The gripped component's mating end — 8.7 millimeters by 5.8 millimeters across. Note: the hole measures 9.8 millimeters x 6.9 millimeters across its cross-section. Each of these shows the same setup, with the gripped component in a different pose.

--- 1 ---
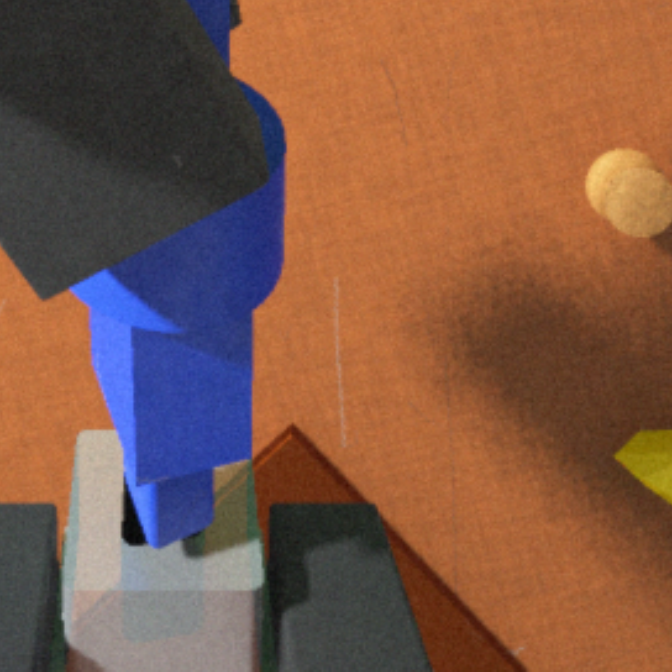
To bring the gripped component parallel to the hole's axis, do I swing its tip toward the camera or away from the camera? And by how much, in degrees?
toward, 5 degrees
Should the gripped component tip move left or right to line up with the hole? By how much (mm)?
left, 0.6 mm
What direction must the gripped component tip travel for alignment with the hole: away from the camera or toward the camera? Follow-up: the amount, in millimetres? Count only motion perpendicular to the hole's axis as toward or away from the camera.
away, 3.0 mm
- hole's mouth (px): (163, 502)
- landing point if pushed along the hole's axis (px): (170, 528)
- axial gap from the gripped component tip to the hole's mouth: 2.6 mm

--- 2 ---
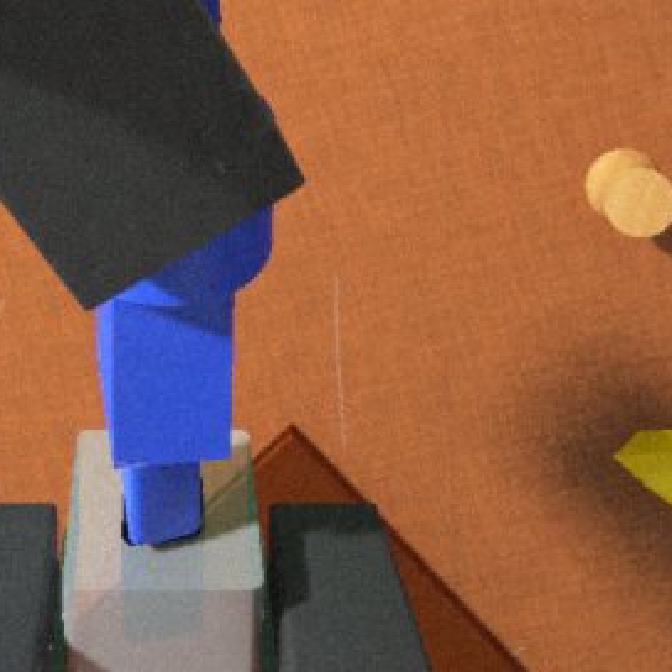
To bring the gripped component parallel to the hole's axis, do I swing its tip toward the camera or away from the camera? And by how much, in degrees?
0 degrees
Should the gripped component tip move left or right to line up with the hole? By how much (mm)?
right, 0.3 mm
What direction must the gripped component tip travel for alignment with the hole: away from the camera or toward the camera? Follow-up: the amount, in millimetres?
away, 1.8 mm
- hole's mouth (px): (163, 502)
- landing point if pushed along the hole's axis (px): (160, 518)
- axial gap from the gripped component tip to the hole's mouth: 1.2 mm

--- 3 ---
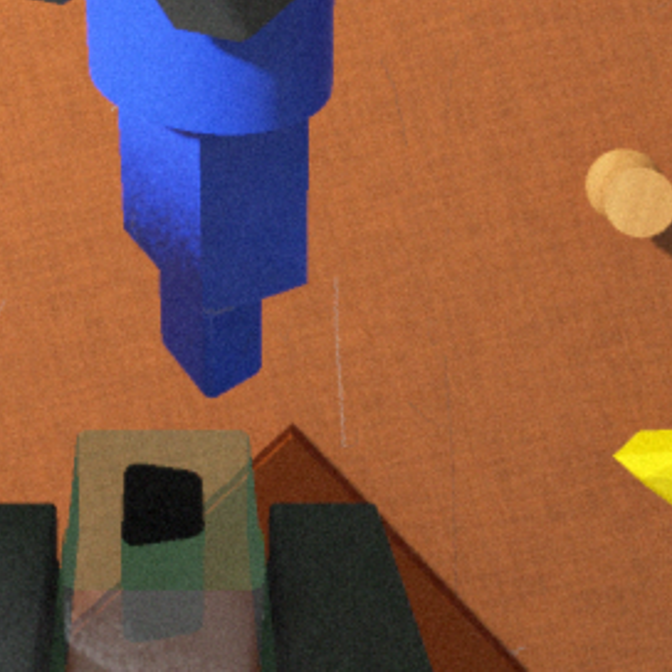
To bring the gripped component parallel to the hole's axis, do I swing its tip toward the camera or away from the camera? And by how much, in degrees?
toward, 2 degrees
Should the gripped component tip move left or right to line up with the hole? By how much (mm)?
left, 4.2 mm
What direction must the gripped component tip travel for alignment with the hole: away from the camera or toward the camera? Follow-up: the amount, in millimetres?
away, 0.2 mm
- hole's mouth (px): (163, 502)
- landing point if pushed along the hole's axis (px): (211, 505)
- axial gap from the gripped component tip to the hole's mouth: 14.3 mm

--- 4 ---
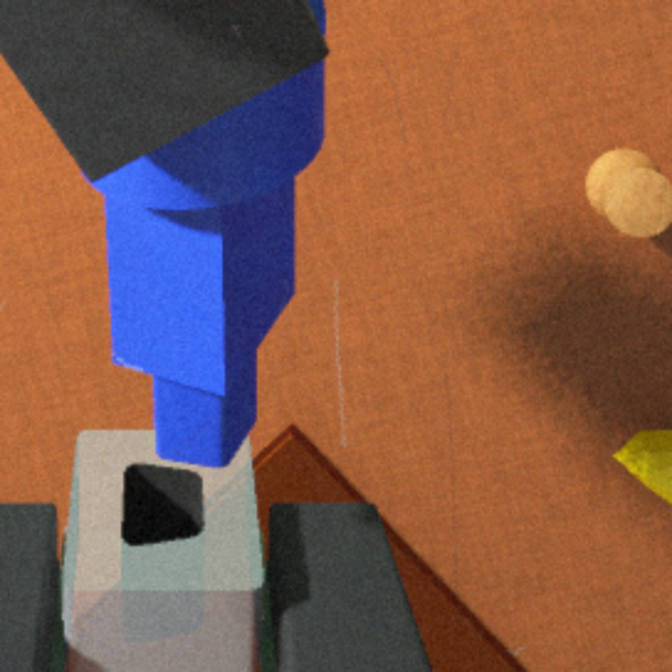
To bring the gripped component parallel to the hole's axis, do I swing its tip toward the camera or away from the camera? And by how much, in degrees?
toward, 1 degree
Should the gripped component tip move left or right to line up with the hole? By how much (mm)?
left, 3.9 mm
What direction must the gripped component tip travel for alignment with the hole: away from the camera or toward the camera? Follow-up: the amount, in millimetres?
away, 4.5 mm
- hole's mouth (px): (163, 502)
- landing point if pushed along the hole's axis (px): (208, 543)
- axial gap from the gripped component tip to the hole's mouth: 10.5 mm

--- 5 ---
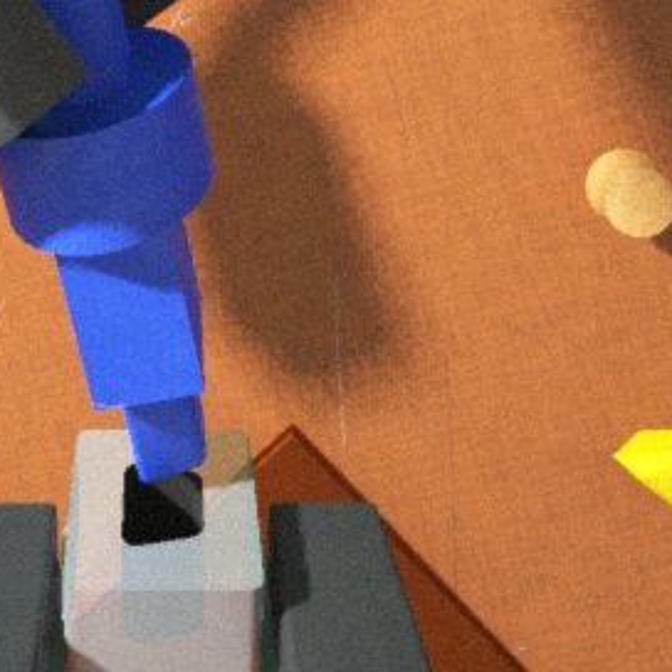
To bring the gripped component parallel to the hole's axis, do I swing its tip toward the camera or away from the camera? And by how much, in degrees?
0 degrees
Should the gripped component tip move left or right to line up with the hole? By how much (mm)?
left, 0.9 mm
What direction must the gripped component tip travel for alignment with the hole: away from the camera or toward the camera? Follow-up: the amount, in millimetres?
toward, 3.8 mm
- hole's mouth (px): (163, 502)
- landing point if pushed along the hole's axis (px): (173, 471)
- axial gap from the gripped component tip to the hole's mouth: 2.8 mm

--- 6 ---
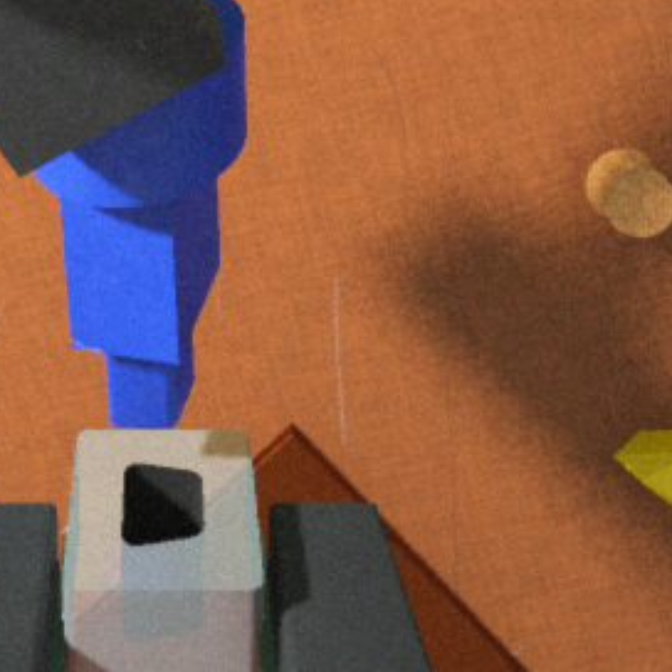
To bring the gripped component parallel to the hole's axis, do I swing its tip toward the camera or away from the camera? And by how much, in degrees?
toward, 3 degrees
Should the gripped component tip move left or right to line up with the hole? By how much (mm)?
right, 0.7 mm
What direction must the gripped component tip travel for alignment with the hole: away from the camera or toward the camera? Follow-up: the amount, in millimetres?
toward, 5.2 mm
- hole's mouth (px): (163, 502)
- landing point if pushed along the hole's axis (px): (155, 460)
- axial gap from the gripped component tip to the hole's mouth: 6.4 mm

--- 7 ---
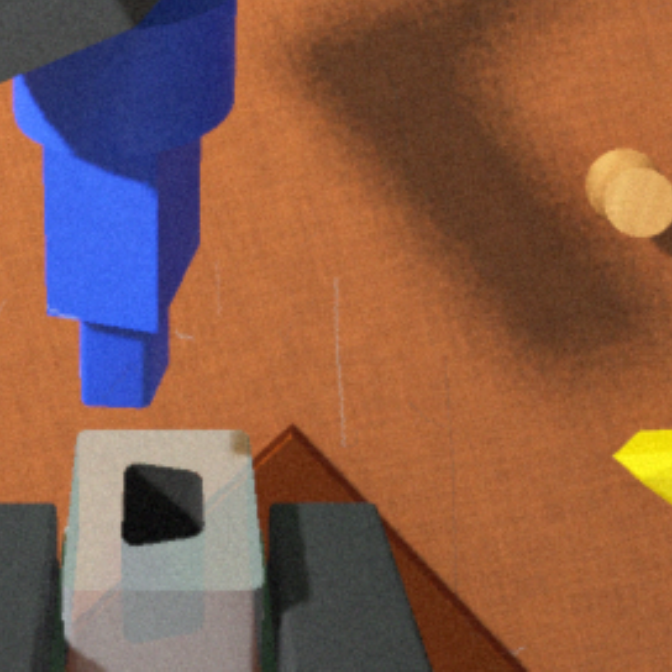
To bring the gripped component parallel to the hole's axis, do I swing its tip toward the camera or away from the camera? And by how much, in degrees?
away, 1 degree
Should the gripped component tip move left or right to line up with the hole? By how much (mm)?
right, 3.0 mm
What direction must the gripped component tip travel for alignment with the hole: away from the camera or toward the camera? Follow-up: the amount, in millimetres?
toward, 3.0 mm
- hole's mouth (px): (163, 502)
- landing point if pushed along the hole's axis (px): (128, 478)
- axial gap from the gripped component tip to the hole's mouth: 9.9 mm

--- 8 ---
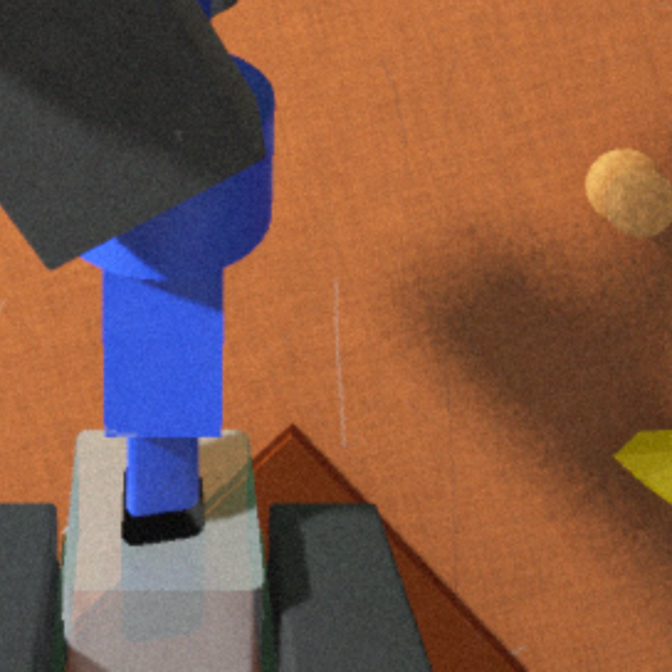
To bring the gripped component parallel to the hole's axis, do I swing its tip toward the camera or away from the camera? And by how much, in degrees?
0 degrees
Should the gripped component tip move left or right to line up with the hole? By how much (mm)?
0.0 mm
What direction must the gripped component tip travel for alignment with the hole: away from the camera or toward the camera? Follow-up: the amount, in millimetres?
0.0 mm
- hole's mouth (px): (163, 502)
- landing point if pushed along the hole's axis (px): (163, 502)
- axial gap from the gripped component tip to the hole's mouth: 2.3 mm
